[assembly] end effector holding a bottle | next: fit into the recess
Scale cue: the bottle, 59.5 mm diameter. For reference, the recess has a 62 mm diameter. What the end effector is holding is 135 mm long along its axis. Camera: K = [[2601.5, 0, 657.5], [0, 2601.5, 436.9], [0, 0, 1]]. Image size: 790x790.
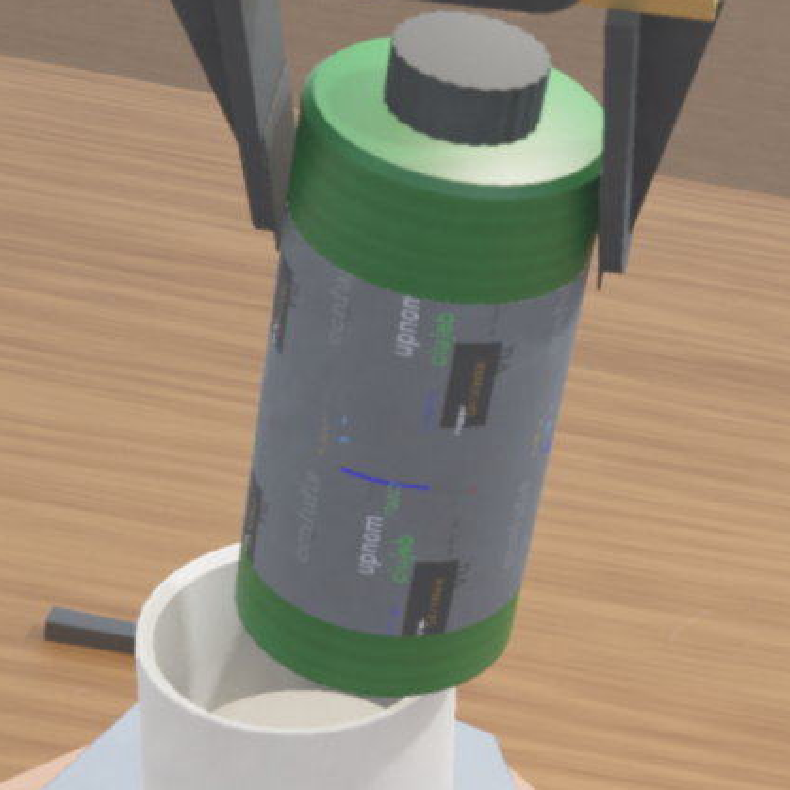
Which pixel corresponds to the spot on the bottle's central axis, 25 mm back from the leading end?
(389, 518)
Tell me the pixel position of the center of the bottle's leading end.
(373, 610)
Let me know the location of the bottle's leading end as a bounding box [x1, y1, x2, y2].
[243, 529, 501, 697]
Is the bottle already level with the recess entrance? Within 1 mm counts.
No
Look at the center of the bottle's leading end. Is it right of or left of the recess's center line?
Right
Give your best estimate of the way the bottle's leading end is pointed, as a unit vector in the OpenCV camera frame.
[-0.20, 0.80, 0.56]
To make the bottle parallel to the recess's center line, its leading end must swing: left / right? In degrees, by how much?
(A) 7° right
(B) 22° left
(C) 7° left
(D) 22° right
A
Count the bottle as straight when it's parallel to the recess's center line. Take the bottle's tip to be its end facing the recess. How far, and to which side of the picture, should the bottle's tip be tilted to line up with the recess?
7° to the right
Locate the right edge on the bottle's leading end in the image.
(501, 622)
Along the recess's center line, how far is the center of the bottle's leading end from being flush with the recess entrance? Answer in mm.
8.3 mm
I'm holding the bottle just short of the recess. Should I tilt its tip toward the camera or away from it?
Toward the camera.
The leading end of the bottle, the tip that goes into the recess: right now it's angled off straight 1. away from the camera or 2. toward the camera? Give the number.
1
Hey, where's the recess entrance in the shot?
(297, 629)
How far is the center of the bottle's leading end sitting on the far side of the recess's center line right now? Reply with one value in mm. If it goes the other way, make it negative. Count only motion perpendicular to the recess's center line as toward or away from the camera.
-4.3
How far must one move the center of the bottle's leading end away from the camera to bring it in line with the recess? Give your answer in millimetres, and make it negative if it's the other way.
4.3
